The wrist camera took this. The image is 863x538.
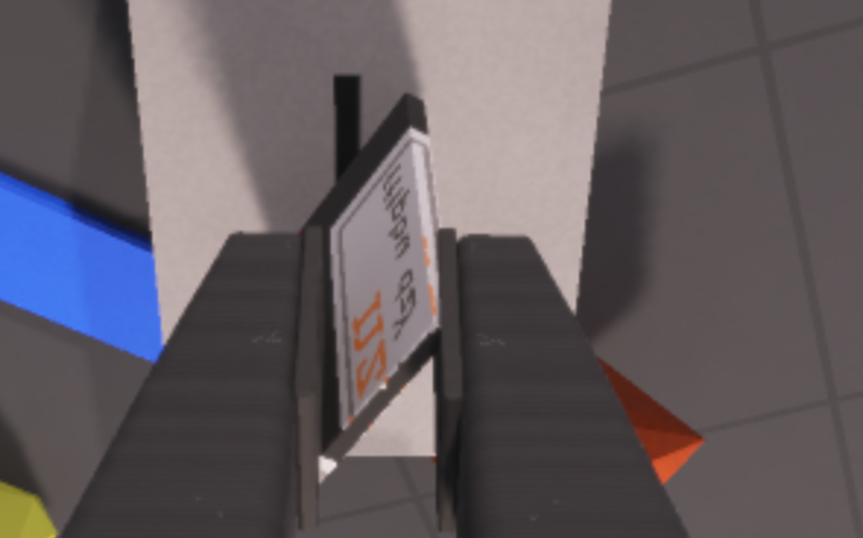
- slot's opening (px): (347, 179)
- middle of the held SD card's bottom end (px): (347, 182)
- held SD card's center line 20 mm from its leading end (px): (358, 321)
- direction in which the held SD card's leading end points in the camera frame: [-0.06, -0.68, 0.73]
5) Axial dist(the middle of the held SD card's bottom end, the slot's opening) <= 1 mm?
yes
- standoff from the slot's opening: 0 mm
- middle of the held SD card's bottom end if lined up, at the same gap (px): (347, 181)
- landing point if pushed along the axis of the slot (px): (347, 180)
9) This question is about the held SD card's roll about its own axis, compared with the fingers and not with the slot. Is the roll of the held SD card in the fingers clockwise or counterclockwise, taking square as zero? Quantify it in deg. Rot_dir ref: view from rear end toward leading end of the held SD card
32° clockwise
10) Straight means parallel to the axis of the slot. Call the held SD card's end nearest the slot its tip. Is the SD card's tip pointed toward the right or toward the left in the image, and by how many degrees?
Toward the left, 2°
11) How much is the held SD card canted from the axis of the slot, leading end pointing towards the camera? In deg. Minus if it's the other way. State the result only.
1
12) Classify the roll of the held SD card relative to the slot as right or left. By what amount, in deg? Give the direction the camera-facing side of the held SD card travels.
32° right
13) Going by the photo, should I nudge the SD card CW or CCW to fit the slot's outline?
Nudge it 32° CCW.
